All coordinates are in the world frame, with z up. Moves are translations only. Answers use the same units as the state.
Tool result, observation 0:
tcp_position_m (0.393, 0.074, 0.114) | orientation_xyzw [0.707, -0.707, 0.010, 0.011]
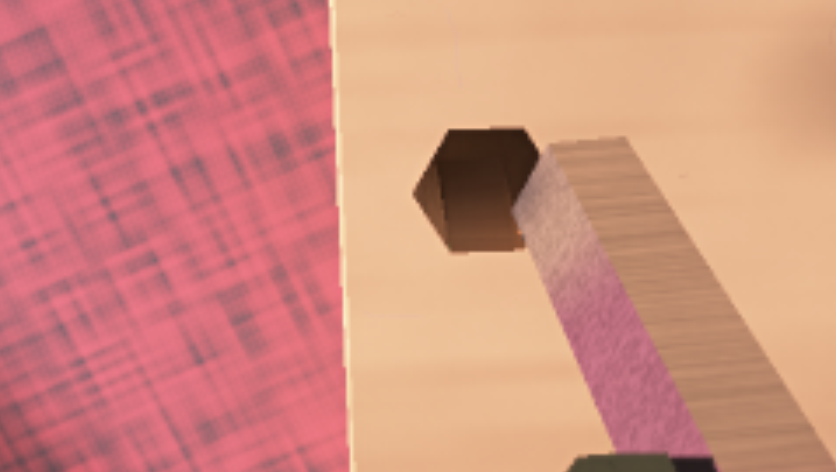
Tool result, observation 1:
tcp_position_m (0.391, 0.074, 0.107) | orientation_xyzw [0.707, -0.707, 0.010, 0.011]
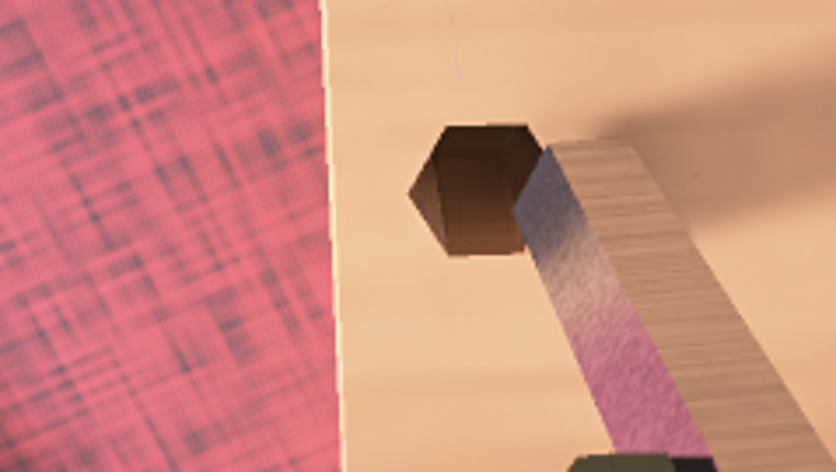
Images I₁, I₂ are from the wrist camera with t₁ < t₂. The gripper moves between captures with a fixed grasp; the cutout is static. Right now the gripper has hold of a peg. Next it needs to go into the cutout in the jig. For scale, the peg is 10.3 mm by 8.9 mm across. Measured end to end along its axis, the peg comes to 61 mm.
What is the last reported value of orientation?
[0.707, -0.707, 0.010, 0.011]

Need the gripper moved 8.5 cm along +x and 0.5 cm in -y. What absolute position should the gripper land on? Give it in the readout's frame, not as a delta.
(0.476, 0.069, 0.107)

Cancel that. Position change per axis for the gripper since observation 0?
(-0.002, 0.000, -0.007)
